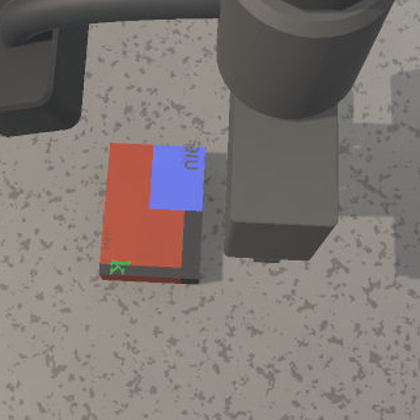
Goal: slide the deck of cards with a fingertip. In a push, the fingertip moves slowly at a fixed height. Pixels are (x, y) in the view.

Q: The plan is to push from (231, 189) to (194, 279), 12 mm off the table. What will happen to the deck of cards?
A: It slides, and turns clockwise by about 10° (seen from above).
